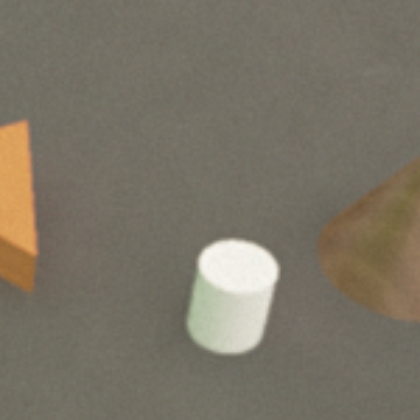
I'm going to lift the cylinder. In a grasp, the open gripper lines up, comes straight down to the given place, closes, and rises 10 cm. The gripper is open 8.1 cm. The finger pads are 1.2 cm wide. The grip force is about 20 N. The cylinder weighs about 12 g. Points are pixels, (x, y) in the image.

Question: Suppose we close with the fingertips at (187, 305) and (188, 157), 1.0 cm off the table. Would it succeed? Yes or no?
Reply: No
